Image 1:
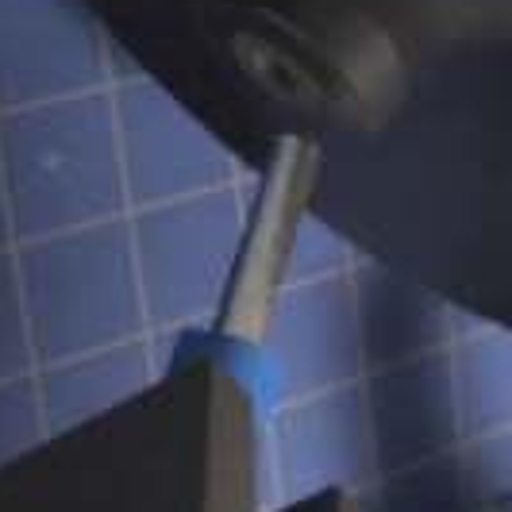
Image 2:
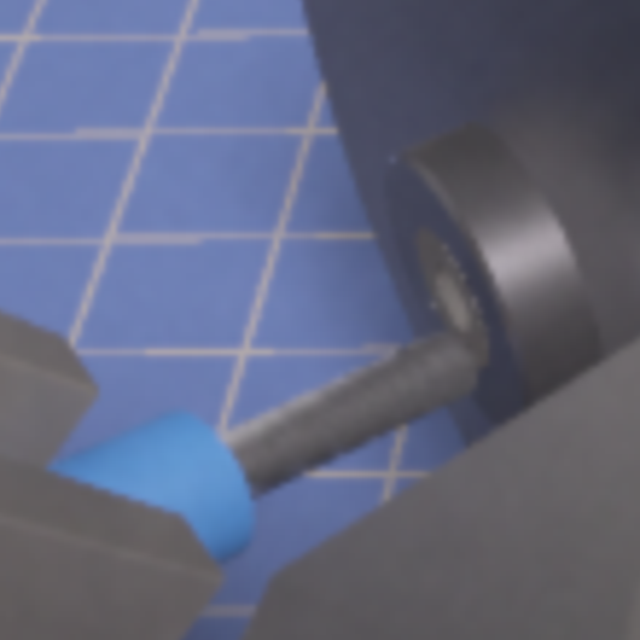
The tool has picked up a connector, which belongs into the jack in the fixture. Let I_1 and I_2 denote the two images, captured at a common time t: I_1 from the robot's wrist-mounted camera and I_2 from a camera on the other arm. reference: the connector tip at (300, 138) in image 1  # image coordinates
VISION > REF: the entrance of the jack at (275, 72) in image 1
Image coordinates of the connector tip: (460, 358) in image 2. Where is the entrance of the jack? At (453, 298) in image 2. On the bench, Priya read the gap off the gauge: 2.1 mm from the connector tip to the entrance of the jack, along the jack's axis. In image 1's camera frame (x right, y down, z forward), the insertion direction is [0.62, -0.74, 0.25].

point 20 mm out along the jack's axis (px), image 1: (116, 263)
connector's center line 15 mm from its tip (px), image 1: (243, 312)
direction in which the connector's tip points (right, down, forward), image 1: [0.31, -0.91, 0.28]
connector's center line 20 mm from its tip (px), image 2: (171, 499)
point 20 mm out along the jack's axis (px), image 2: (128, 436)
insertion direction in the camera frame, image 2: [0.82, -0.40, 0.41]
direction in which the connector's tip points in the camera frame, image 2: [0.62, -0.38, 0.69]
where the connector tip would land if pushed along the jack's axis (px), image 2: (493, 344)
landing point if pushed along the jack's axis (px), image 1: (316, 119)
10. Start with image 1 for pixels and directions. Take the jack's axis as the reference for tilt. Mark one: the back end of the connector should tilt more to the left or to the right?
left
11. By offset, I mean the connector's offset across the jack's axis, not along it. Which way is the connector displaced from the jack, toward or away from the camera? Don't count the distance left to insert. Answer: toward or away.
away
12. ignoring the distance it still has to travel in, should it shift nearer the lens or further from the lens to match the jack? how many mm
nearer the lens, 2.4 mm
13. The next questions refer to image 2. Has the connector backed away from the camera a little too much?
No
